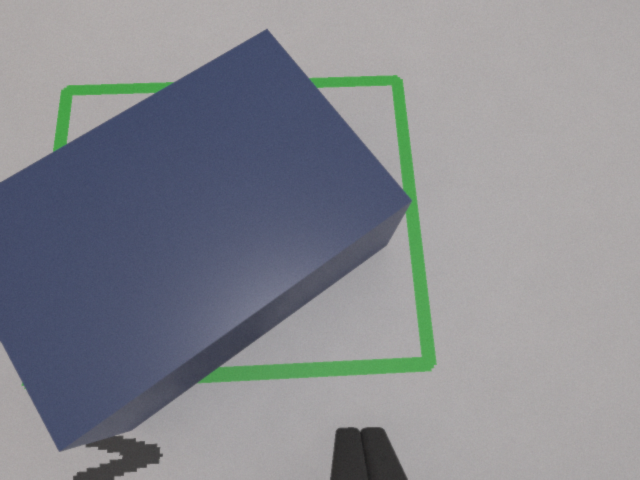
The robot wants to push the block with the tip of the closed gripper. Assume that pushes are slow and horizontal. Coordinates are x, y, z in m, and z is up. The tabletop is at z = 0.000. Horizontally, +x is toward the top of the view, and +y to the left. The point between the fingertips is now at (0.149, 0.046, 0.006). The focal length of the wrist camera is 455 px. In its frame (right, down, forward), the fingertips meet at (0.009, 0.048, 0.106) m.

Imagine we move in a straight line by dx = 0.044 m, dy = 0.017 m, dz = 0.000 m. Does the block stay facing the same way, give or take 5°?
No

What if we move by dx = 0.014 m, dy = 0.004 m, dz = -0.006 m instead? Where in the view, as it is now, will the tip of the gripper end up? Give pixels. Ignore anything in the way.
(341, 381)

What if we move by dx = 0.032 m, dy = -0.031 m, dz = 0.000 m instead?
(478, 306)
